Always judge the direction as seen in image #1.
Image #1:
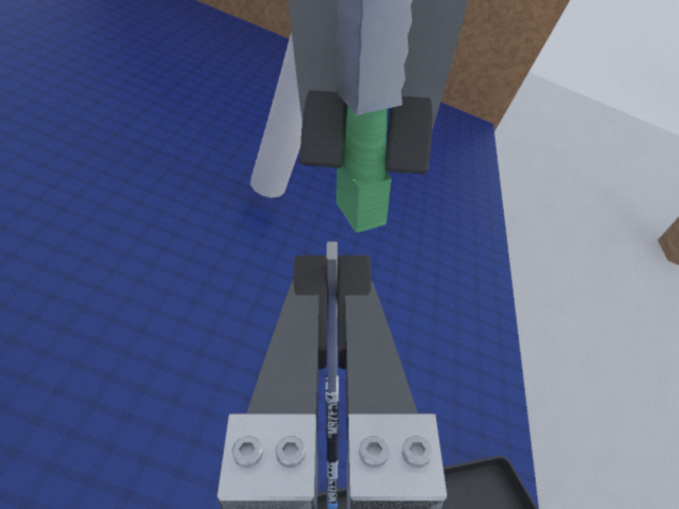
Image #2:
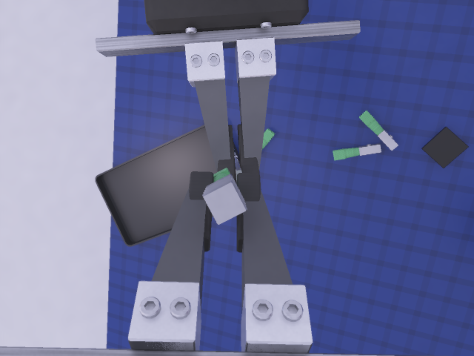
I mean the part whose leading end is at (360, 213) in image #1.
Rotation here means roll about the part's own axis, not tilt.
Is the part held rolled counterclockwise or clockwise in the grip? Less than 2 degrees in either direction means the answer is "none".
Counterclockwise
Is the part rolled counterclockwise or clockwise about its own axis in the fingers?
Counterclockwise
